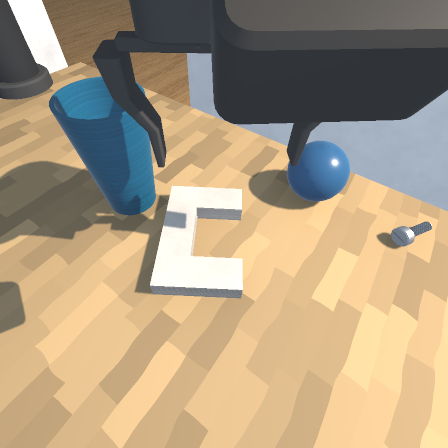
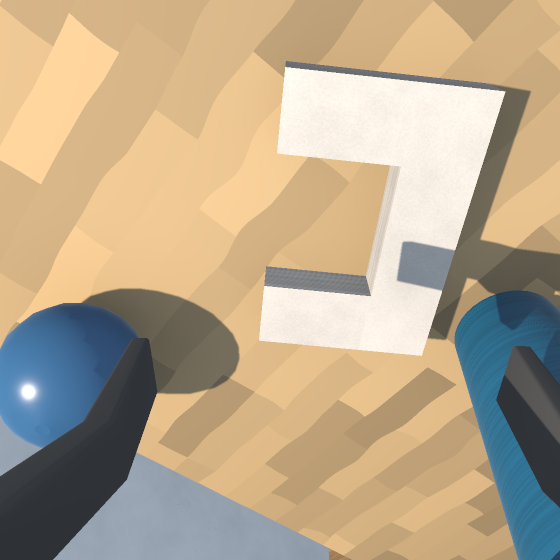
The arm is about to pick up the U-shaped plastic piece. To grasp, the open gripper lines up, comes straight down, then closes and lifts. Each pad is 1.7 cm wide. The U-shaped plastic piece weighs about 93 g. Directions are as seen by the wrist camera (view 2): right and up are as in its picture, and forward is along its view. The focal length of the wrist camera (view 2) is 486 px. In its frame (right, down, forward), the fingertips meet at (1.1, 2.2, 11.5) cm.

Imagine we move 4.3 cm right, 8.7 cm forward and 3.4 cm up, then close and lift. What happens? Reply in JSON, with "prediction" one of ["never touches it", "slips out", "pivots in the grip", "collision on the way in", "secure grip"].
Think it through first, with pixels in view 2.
Open fingertips: (310, 247) and (510, 251)
Their height above the table: 1.0 cm
Way in: clear.
The fingers overlap it by 0.7 cm from their tips.
Width at the pads: 2.9 cm
Once gripped, the pads press on it about 5° from head-on.
Weight: about 93 g
Center of mass: (376, 226), 1.9 cm horizontally from the middle of where it's gripped
The pads can hold that.
Answer: {"prediction": "secure grip"}

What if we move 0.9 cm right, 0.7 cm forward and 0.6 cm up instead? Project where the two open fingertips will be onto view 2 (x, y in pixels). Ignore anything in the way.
(195, 337) and (525, 344)

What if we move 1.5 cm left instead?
(90, 366) and (439, 374)
